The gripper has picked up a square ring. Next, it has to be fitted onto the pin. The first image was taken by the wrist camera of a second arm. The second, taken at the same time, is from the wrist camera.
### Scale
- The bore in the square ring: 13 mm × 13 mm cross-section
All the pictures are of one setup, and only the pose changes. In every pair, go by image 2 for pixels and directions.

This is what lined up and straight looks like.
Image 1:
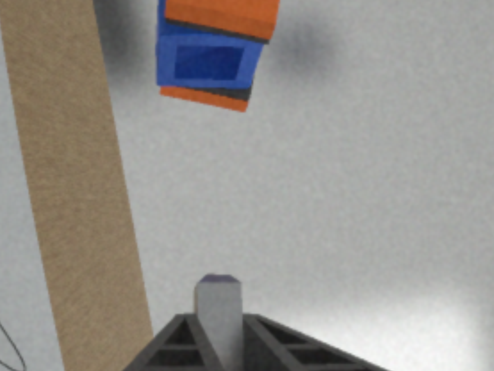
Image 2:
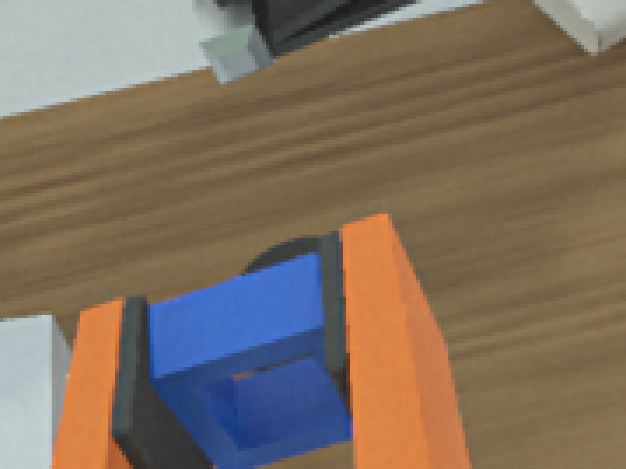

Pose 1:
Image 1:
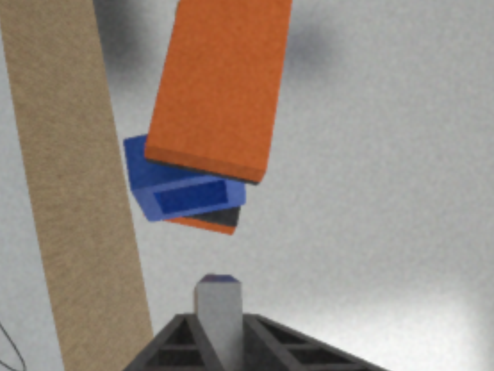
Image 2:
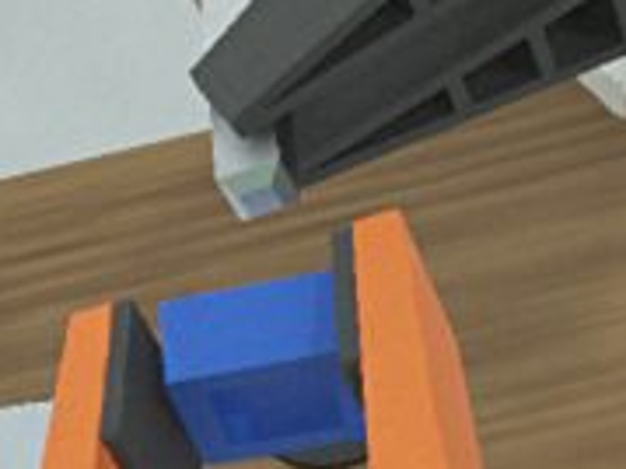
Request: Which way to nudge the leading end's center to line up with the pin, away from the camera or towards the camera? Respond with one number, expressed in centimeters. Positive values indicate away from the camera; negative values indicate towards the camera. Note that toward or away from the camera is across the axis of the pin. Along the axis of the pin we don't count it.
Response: -0.4
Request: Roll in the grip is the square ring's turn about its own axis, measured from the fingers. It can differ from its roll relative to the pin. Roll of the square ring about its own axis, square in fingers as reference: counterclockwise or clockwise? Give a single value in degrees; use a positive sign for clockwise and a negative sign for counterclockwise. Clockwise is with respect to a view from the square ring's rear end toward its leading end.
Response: 10
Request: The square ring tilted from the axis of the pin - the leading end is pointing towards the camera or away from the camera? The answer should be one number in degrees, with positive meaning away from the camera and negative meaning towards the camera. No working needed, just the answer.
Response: -8
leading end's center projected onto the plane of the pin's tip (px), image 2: [256, 227]

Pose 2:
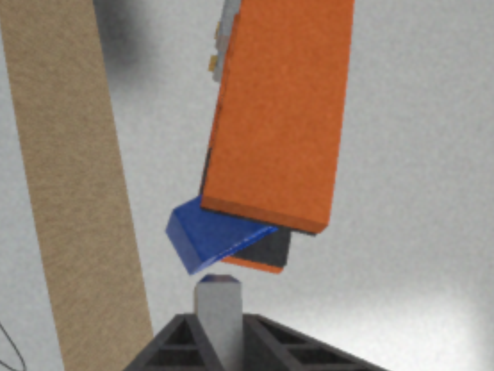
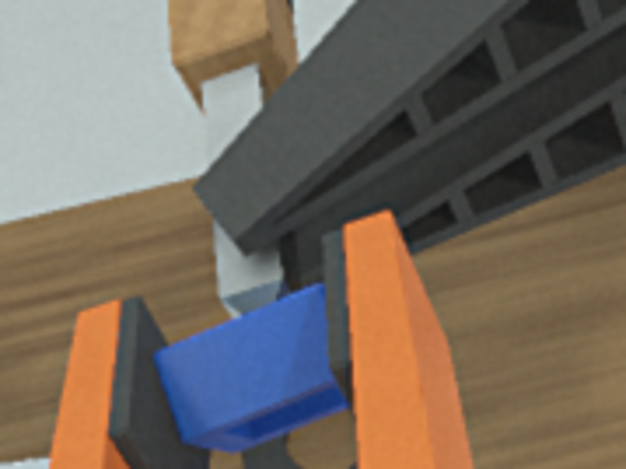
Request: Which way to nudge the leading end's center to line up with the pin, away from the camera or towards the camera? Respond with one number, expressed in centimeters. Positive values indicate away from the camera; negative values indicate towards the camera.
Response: 0.5
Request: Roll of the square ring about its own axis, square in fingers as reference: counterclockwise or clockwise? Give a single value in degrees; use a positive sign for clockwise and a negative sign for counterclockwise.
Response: 1
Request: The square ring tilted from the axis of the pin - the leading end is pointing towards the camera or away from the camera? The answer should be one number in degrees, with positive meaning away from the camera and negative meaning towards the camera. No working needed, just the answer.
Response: -26
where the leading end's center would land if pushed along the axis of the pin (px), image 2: [257, 291]

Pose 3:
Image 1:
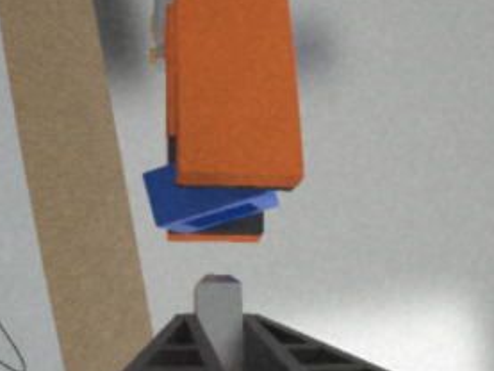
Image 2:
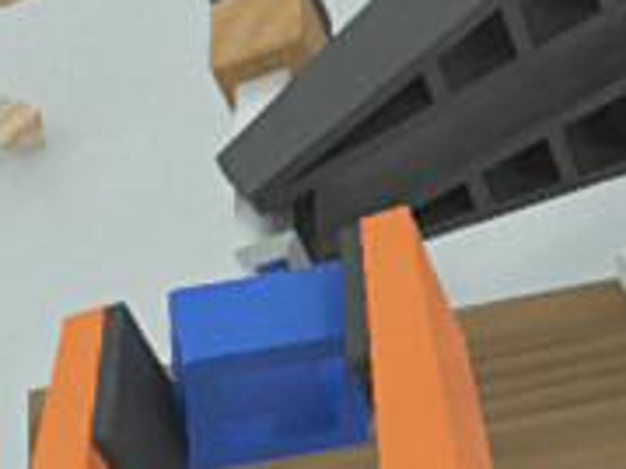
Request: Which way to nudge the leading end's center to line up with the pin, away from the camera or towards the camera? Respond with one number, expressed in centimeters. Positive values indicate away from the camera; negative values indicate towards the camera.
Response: 0.1
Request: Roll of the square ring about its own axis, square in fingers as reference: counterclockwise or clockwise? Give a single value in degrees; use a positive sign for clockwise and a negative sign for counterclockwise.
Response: 22
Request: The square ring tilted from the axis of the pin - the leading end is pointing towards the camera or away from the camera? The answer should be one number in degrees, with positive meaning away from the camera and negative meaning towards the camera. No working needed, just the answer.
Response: -11
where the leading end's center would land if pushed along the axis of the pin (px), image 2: [260, 268]

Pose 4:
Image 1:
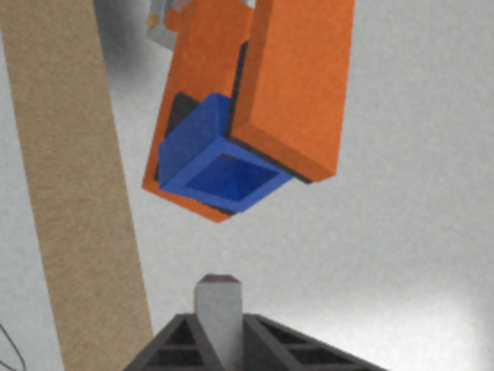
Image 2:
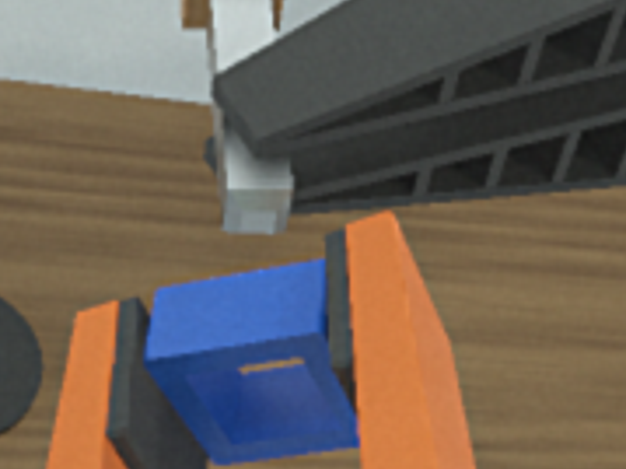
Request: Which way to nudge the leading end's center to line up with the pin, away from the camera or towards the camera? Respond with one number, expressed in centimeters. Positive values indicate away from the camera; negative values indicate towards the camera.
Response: 0.3
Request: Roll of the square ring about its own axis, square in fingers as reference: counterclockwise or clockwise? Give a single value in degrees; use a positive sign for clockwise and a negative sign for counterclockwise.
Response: 0
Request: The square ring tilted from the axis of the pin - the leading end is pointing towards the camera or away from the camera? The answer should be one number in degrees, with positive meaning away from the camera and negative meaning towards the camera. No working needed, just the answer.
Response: 2
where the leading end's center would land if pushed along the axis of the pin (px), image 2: [261, 203]

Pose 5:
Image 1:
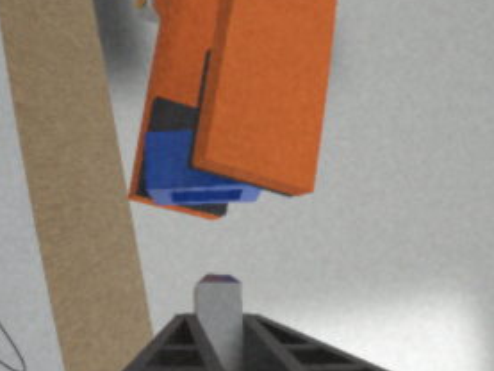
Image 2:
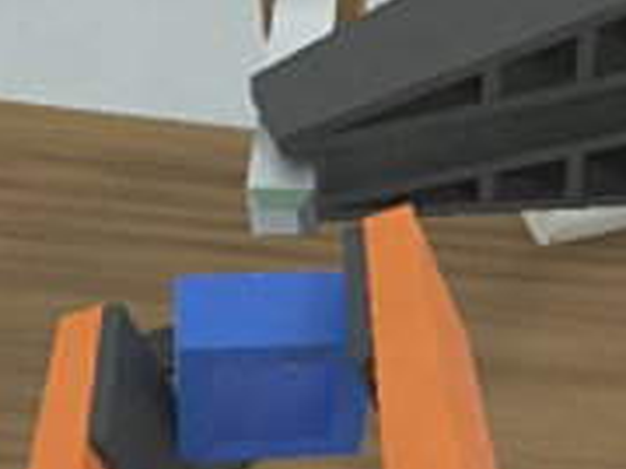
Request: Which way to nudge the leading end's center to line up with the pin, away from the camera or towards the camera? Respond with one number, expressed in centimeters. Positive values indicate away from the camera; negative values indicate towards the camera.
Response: -0.1
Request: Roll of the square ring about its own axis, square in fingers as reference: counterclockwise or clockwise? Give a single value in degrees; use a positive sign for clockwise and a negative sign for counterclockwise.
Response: 24
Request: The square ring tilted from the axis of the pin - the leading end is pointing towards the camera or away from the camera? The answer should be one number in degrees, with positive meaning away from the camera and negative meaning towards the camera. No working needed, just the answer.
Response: 0
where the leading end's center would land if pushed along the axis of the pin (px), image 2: [279, 231]
